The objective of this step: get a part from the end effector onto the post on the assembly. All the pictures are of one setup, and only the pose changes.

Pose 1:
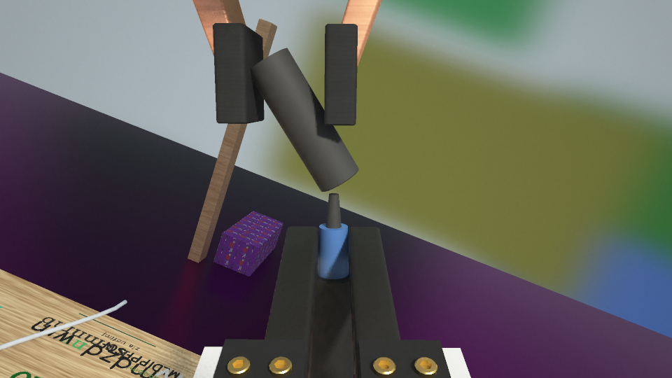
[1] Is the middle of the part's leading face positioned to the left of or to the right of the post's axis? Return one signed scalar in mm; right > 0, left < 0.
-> 2.0
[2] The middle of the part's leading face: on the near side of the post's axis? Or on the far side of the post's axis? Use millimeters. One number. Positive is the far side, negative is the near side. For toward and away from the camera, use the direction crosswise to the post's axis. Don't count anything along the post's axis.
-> -0.2
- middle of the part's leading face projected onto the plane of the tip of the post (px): x=340, y=194
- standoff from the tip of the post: 4.7 mm

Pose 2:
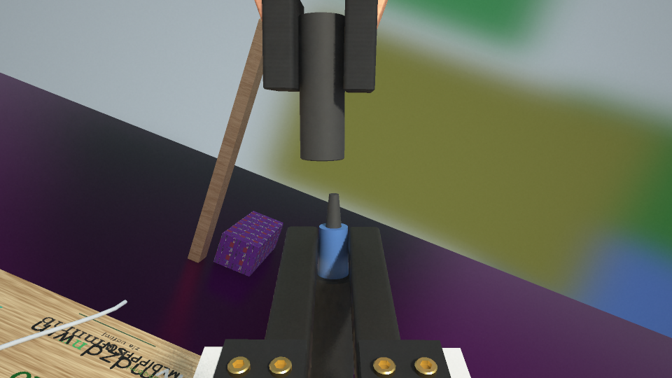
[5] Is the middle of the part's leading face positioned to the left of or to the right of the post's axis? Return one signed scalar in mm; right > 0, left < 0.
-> -3.9
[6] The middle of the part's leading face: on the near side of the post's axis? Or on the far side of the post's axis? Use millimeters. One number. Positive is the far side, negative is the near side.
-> 1.2
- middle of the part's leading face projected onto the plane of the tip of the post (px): x=322, y=193
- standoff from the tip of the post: 11.6 mm

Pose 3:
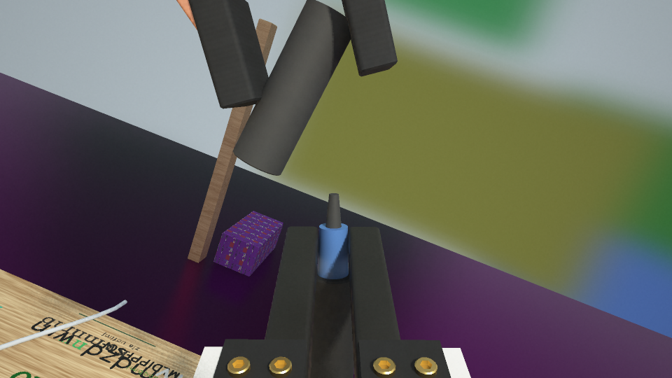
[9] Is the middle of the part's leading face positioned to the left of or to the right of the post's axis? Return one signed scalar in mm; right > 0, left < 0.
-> -22.9
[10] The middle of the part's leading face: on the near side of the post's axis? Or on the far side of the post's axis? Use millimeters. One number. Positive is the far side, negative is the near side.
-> -20.4
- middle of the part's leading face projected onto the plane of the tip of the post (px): x=257, y=209
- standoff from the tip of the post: 12.9 mm

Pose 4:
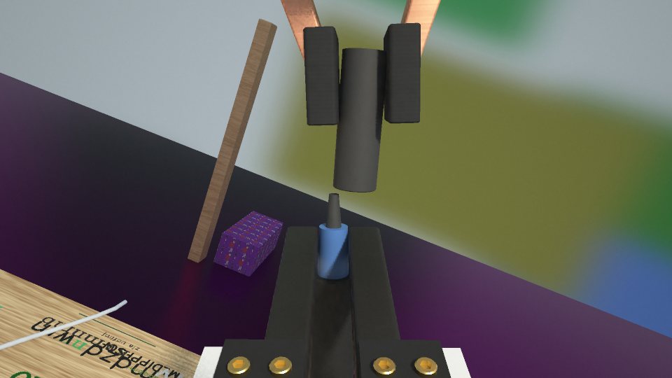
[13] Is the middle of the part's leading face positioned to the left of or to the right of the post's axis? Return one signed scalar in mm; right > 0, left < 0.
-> 6.7
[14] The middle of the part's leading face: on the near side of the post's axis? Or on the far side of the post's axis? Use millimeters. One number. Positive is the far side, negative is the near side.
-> 1.9
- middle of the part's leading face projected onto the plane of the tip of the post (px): x=354, y=193
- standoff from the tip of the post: 1.8 mm

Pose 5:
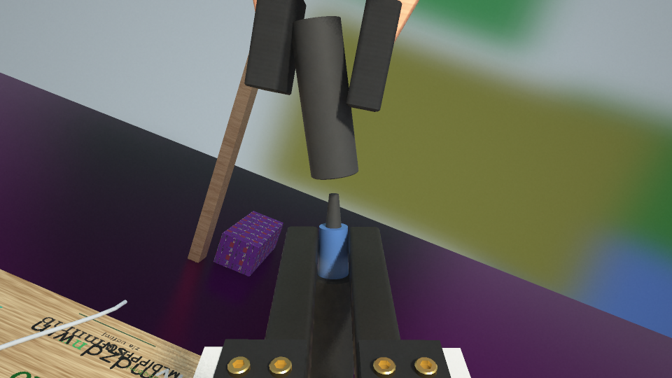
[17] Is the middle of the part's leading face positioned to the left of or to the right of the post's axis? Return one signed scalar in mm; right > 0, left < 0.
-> 0.2
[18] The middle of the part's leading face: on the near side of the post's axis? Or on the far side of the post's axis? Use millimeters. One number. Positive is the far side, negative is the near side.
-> -10.7
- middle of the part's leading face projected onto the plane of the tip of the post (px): x=334, y=201
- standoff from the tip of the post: 8.4 mm

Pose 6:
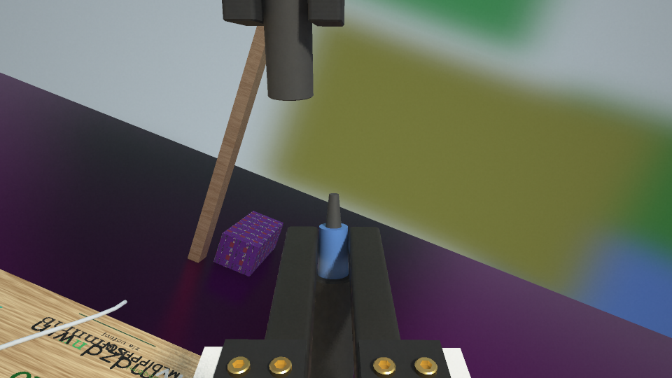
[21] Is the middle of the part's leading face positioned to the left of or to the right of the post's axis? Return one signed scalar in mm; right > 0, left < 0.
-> -14.0
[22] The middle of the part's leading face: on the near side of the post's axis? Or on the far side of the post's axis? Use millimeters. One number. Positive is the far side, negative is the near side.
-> 2.0
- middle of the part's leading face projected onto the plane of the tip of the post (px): x=291, y=192
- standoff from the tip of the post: 31.3 mm

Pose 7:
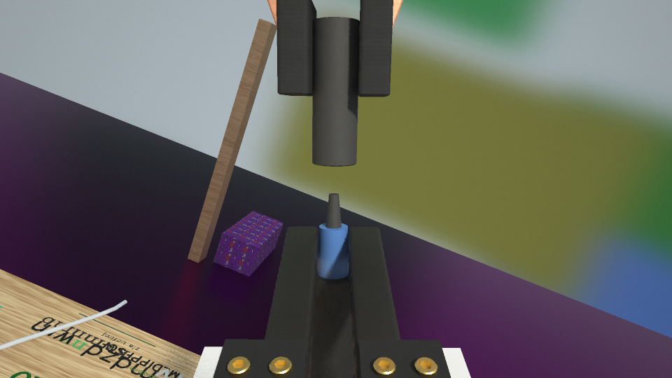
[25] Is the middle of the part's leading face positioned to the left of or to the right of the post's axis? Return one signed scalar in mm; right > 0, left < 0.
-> 0.0
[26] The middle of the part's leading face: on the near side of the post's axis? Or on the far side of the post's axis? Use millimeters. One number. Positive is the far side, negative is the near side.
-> 0.0
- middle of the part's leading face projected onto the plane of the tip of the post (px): x=333, y=194
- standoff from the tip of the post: 10.1 mm

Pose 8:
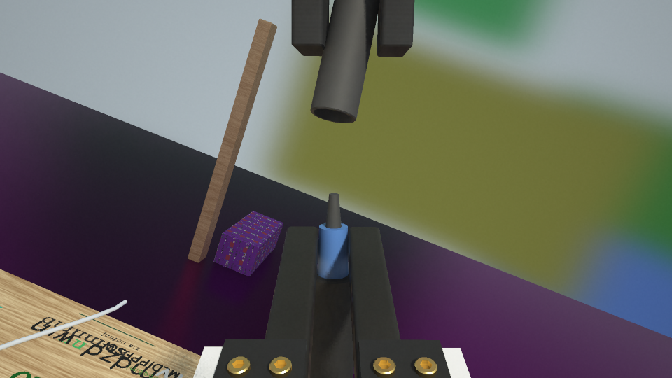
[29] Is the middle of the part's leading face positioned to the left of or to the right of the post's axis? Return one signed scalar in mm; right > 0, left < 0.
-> -0.6
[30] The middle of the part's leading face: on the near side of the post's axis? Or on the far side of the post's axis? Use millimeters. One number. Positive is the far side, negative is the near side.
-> -4.8
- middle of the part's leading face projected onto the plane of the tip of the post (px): x=332, y=197
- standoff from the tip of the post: 25.5 mm
